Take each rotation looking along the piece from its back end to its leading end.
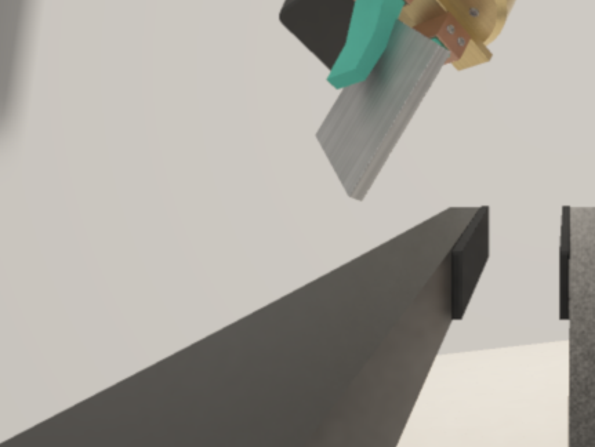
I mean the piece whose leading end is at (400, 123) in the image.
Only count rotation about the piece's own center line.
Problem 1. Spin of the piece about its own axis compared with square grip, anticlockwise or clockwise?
Clockwise
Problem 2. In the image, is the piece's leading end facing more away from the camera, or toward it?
Toward
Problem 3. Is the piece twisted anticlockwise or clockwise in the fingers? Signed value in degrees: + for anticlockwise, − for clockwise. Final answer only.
-18
